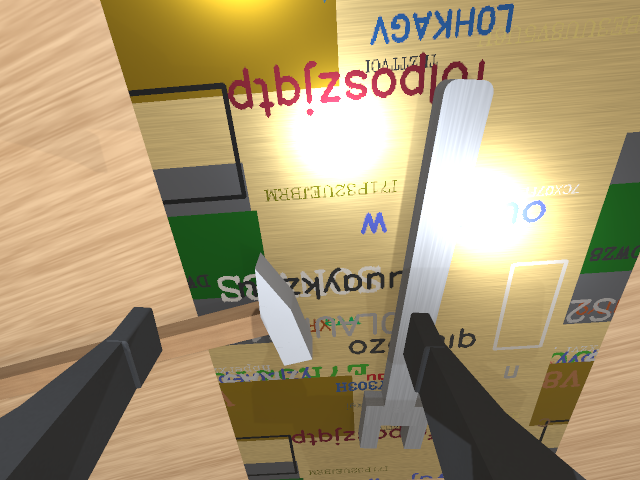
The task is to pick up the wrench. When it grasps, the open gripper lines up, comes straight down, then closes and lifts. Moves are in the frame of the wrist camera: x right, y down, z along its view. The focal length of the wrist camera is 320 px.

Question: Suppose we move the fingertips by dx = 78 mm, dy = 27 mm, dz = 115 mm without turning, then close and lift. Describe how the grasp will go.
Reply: It's held firmly, and lifts cleanly.

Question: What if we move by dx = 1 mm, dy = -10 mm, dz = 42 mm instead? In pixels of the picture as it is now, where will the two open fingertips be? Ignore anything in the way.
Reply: (204, 284) and (385, 288)

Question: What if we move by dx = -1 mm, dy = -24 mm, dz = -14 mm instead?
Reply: (131, 263) and (415, 270)

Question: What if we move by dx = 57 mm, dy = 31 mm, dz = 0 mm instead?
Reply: (319, 417) and (564, 420)

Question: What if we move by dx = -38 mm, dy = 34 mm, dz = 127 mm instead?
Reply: (193, 327) and (310, 329)

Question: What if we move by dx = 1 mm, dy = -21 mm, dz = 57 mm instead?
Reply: (214, 260) and (379, 264)

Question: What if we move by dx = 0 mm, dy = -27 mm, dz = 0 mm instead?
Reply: (158, 251) and (406, 257)

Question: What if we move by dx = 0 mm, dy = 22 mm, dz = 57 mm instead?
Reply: (212, 340) and (377, 343)

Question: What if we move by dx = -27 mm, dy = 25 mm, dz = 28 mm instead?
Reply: (129, 367) and (329, 370)
